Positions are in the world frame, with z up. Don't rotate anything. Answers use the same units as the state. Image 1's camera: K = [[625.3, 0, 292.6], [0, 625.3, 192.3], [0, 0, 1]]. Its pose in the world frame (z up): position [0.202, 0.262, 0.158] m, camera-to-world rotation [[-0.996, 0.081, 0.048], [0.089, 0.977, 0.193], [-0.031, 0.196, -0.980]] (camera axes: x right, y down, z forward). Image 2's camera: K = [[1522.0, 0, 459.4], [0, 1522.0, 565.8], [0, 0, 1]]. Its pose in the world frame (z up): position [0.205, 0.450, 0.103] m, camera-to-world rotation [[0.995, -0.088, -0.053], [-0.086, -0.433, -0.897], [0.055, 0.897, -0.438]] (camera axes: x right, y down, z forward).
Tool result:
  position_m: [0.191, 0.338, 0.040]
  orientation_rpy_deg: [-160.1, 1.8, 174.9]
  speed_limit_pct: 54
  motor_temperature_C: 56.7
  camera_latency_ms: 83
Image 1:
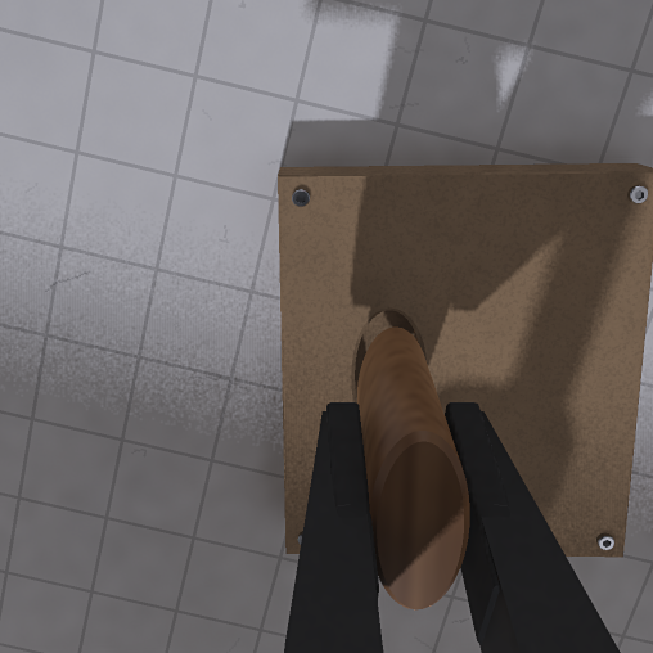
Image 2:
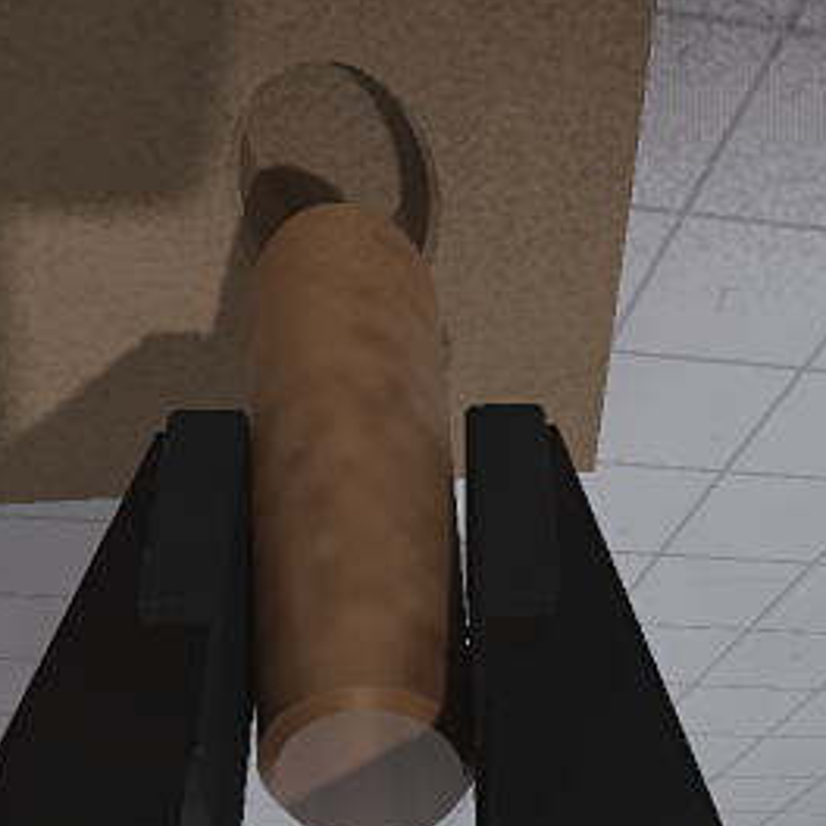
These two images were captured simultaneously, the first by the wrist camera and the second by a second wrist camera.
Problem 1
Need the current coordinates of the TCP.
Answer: [0.191, 0.338, 0.040]

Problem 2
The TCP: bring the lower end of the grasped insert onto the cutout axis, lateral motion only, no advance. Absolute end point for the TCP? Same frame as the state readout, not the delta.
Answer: [0.191, 0.340, 0.040]
